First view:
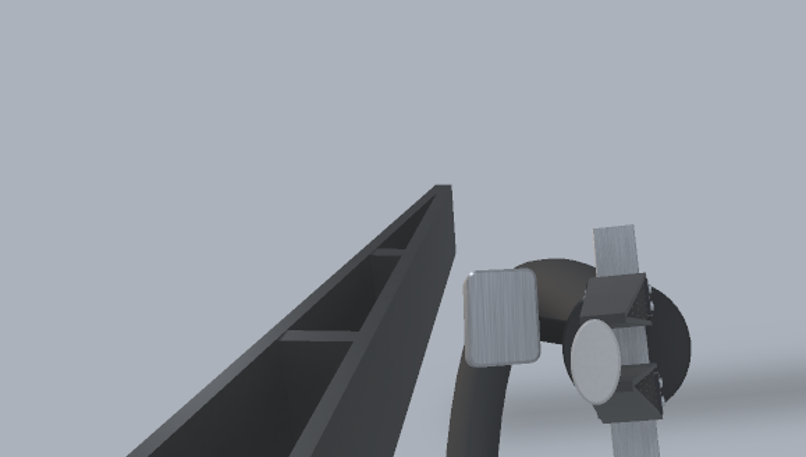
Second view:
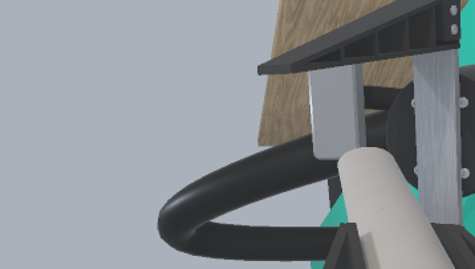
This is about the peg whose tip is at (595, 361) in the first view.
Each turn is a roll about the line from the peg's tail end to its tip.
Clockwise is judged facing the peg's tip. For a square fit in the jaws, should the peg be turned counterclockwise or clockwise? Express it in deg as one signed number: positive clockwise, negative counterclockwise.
-4
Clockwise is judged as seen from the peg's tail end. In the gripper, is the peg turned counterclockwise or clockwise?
counterclockwise
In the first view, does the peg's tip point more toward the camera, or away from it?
toward
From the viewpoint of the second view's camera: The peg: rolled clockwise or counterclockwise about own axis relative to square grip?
counterclockwise
